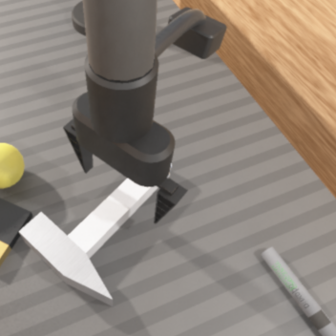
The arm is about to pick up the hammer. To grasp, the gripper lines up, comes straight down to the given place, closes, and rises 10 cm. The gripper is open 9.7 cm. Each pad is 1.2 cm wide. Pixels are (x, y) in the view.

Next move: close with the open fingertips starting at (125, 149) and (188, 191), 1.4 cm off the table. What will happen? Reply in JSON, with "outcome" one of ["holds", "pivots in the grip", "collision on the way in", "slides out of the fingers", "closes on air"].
{"outcome": "pivots in the grip"}
